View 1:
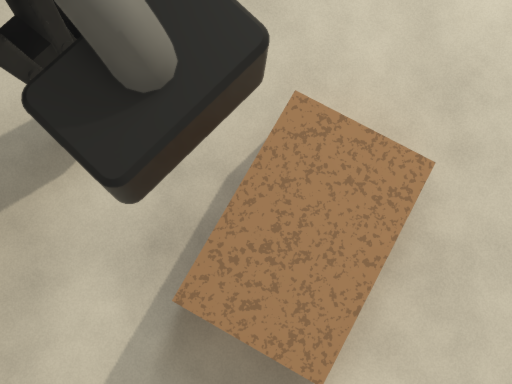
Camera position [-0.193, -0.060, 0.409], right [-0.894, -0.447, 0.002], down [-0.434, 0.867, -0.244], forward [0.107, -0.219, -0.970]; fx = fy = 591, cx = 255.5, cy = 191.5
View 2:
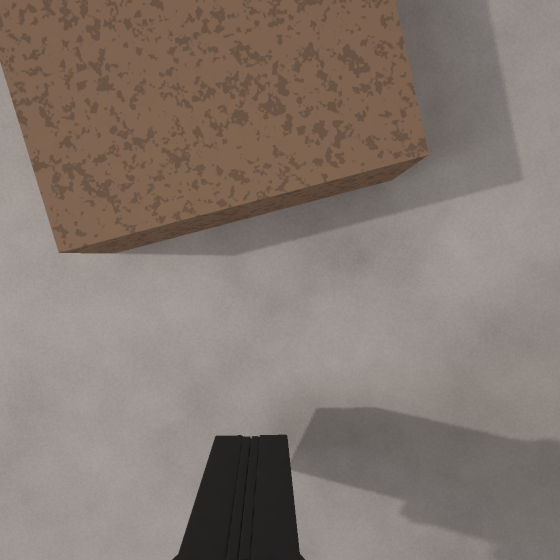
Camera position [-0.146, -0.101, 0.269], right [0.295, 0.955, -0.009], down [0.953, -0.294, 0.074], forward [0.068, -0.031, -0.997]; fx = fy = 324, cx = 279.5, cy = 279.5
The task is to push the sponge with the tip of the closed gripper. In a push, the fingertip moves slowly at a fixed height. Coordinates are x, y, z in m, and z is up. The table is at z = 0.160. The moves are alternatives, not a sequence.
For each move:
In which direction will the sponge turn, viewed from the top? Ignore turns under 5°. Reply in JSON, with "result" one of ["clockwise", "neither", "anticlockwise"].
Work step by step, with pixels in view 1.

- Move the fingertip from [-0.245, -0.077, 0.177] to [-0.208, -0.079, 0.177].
Center of mass: [304, 235]
Path: [399, 364] to [310, 314]
Looking along the push, its line passes 0.026 m left of the center of mass.
Pushing on the left turns it clockwise.
Answer: {"result": "clockwise"}

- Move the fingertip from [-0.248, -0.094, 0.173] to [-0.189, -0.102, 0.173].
Center of mass: [304, 235]
Path: [419, 325] to [292, 241]
Looking along the push, its line passes 0.005 m left of the center of mass.
Pushing on the left turns it clockwise.
Answer: {"result": "clockwise"}

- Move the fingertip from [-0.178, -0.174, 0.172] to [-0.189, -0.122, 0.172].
Center of mass: [304, 235]
Path: [341, 82] to [313, 197]
The line of the push goes through the center of mass.
That leaves almost no lever to turn it.
Answer: {"result": "neither"}
